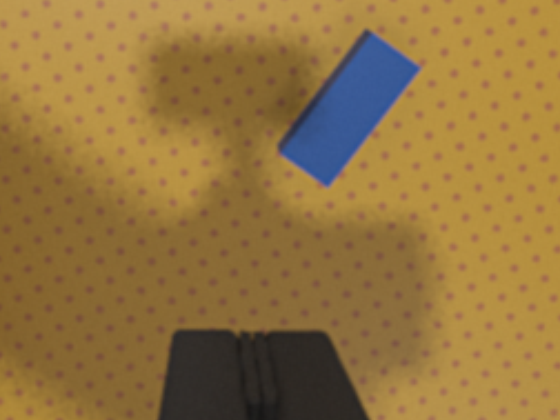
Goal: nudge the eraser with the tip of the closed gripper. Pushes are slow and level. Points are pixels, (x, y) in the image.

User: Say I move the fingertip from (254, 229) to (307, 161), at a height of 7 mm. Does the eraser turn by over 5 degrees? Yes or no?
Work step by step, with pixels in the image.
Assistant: In the image, it goes mostly up.
The center of mass is at (347, 107).
The push's line passes through the center of mass.
Pushing up, through the center of mass, slides it with almost no turn.
Answer: No
